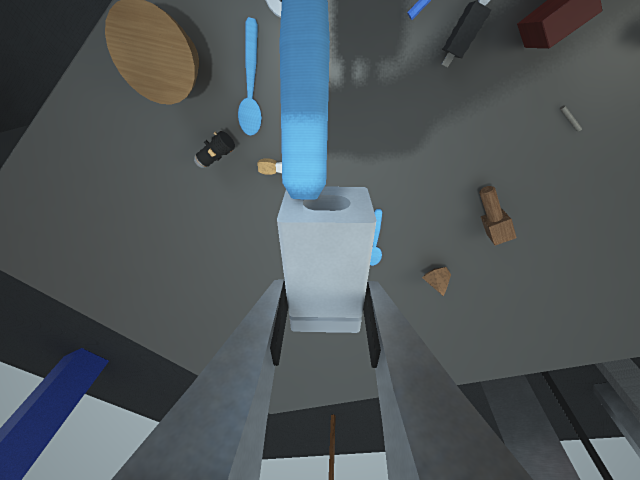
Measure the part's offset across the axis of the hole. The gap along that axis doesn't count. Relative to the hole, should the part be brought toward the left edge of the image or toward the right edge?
It should be brought toward the right edge.
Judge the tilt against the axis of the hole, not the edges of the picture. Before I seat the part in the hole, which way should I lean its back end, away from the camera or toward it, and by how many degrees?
Toward the camera, by 21 degrees.
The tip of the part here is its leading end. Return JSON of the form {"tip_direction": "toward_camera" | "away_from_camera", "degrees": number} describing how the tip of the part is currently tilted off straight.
{"tip_direction": "toward_camera", "degrees": 21}
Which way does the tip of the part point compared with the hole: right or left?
Left
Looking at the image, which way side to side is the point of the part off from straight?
Left
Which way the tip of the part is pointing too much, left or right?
It points too much to the left.
